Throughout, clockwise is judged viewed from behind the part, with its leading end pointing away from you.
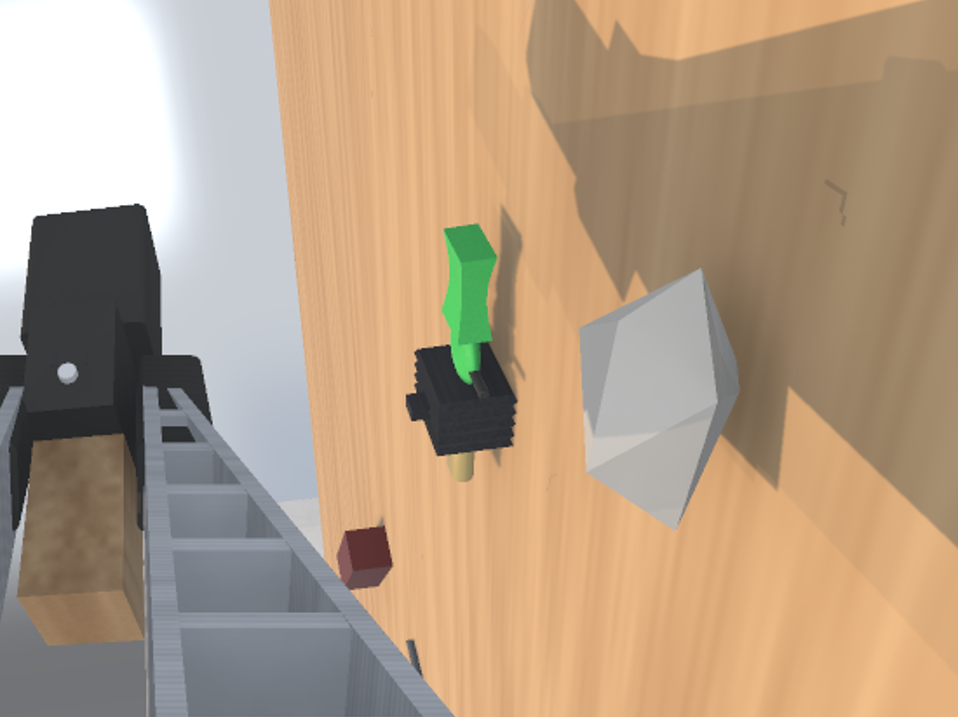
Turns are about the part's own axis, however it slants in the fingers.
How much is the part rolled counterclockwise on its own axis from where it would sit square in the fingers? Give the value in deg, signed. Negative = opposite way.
10
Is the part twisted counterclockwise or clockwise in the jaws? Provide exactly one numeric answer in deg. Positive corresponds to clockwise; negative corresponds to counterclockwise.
-10
